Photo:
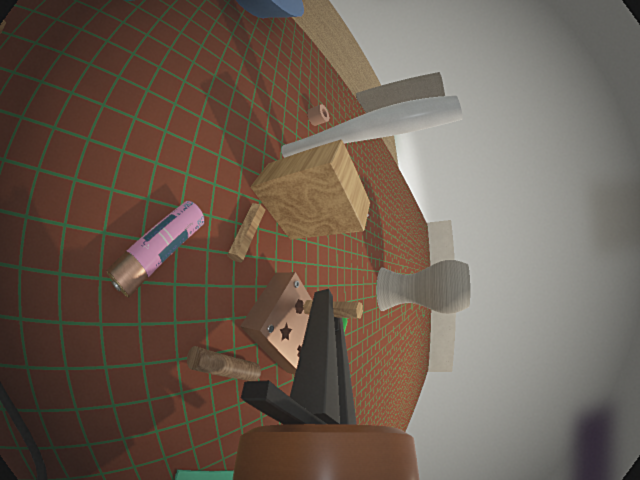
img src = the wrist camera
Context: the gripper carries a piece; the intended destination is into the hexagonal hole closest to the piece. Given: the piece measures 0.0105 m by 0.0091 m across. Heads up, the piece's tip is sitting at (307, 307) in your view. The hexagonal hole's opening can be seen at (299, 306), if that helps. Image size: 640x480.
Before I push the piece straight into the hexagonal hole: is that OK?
No. Shift the piece 1 mm to the near side. Then push it straight in.
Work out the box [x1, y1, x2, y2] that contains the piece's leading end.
[303, 300, 311, 314]
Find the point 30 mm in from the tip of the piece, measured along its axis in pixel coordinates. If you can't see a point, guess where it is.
(349, 310)
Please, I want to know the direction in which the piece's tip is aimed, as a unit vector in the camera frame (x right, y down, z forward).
[-0.85, 0.09, 0.52]
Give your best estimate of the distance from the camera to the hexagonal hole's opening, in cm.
16.1 cm
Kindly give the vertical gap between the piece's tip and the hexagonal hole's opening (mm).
6 mm
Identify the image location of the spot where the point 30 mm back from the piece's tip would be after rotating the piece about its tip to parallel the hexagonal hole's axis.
(350, 309)
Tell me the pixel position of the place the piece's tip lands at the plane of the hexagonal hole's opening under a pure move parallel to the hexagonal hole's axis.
(300, 306)
